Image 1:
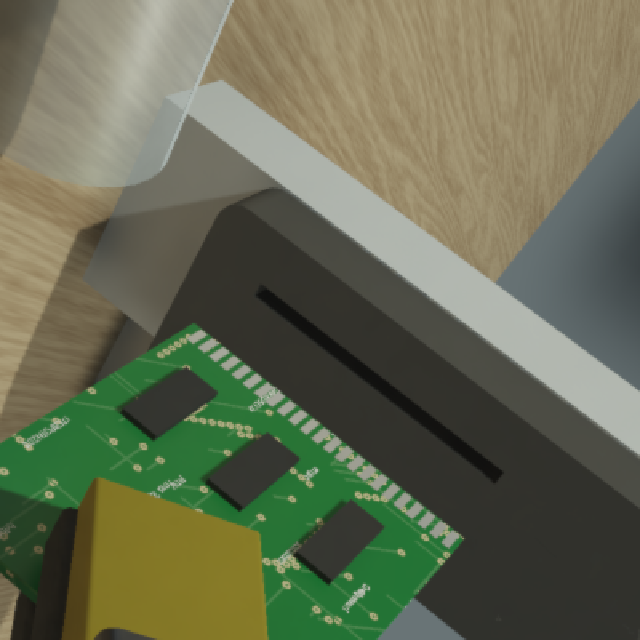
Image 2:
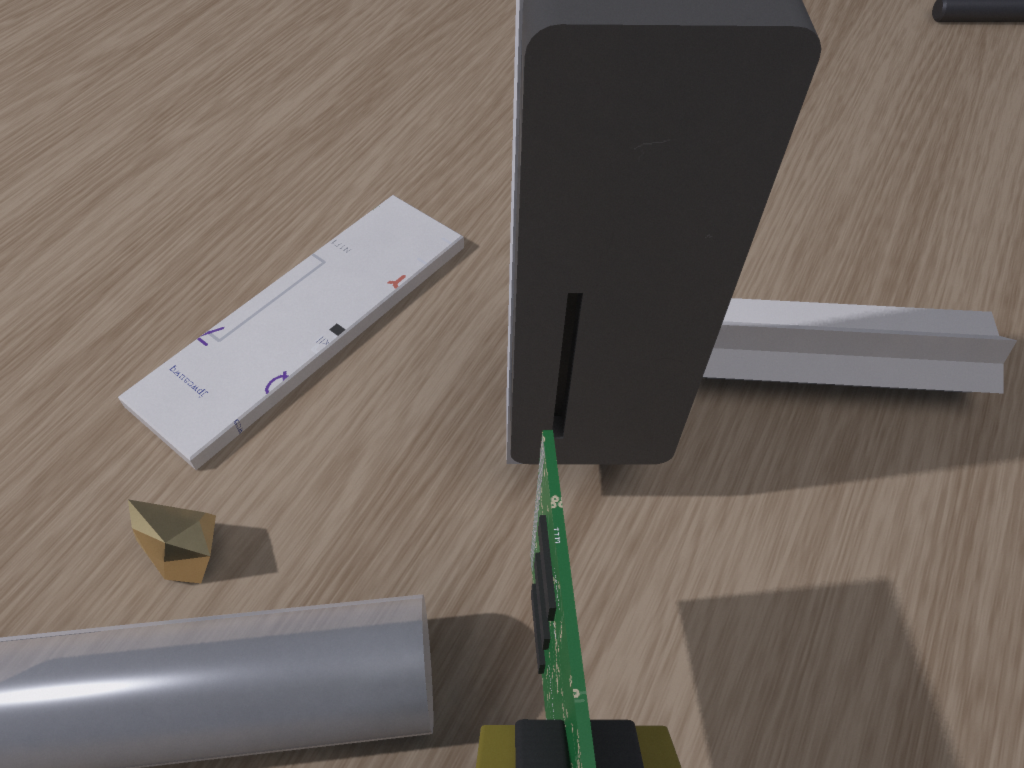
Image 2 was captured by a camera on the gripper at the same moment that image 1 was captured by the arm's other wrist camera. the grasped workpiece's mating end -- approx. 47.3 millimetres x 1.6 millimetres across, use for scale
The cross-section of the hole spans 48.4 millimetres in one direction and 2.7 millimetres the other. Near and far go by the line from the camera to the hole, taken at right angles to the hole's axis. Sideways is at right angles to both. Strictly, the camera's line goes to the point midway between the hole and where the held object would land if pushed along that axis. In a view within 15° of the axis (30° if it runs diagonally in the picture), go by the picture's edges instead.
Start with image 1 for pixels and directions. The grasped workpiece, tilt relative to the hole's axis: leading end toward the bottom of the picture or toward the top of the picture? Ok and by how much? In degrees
up, 1°
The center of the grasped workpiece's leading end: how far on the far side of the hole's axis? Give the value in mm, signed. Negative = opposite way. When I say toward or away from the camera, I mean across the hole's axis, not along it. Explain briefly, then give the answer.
Image 1: leading end at (324, 431), hole at (375, 382)
Image 2: leading end at (539, 501), hole at (565, 374)
Let g be the gap along the axis, d the offset away from image 1's camera, and s the offset downward in image 1
s ≈ 0.9 mm
In image 1 it looks 9.6 mm out along the axis: 0.51 g + 0.86 d = 9.6
In image 2 it looks 21.9 mm out along the axis: 0.8 g + 0.22 d - 0.55 s = 21.9
Solving: g = 29.8 mm, d = -6.5 mm
Final answer: -6.5
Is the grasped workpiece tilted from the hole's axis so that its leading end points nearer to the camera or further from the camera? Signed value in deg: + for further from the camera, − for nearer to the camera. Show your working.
Leading end at (324, 431)
20 mm back along its center line: (248, 495)
If it were straight, that would be at (253, 488)
The difference has a component of 8.6 px further from the camera
At about 6.33 px/mm, that's 8.6 / 6.33 = 1.4 mm
Its rear end leans asin(1.4 / 20) = 4° that way, so its leading end points nearer to the camera
Final answer: -4
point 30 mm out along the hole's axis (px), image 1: (287, 452)
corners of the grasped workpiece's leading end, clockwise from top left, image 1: (197, 324), (462, 535), (456, 543), (192, 332)
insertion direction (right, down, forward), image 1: [0.49, -0.39, 0.78]
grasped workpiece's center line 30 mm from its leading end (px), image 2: (559, 677)
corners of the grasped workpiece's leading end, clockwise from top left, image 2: (542, 431), (552, 430), (538, 554), (530, 554)
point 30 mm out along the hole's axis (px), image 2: (573, 509)
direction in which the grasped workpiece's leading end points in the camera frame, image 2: [-0.07, -0.81, 0.58]
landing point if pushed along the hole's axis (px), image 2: (535, 366)
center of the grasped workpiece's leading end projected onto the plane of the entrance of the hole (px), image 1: (408, 363)
